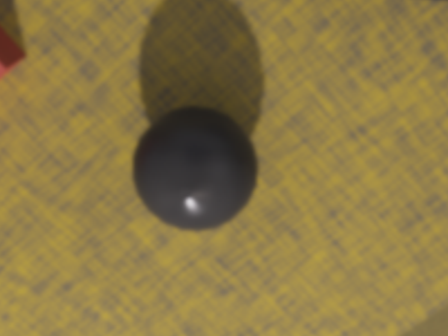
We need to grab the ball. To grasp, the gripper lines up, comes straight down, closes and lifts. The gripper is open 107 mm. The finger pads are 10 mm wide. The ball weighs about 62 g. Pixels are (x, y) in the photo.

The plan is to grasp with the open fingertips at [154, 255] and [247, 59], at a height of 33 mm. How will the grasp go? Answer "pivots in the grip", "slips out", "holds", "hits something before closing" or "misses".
holds
